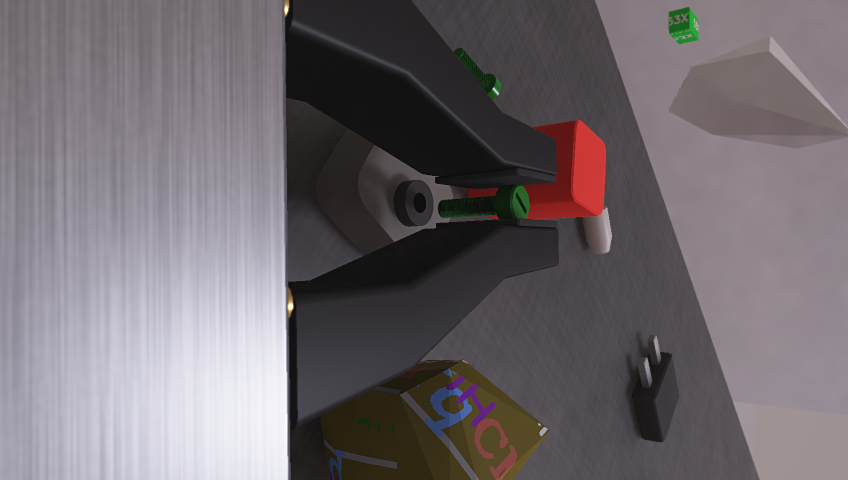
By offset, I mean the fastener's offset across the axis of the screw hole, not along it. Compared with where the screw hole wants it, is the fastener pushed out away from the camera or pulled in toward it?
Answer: Pushed out

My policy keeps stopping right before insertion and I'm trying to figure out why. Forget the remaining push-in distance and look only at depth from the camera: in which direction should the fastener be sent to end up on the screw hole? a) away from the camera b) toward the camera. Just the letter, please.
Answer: b

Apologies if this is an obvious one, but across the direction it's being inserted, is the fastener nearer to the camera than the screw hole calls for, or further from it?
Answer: further

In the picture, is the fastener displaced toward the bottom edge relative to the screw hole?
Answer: Yes

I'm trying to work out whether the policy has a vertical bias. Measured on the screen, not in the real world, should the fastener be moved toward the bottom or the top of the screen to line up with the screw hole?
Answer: Top

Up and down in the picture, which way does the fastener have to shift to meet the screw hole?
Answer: Up
